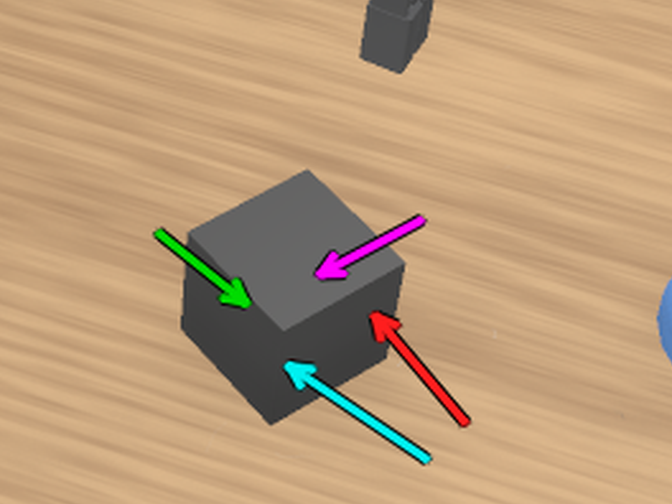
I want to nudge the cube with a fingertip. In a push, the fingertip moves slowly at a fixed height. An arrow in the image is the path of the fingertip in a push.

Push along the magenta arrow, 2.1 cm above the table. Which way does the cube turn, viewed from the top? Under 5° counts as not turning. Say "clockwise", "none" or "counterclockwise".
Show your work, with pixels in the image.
The push goes from (420, 220) to (320, 274).
In the image, it goes mostly left.
The center of mass is at (289, 296). Projected to the push's height, it's at (290, 289).
The push's line passes through the center of mass.
Pushing left, through the center of mass, slides it with almost no turn.
Answer: none
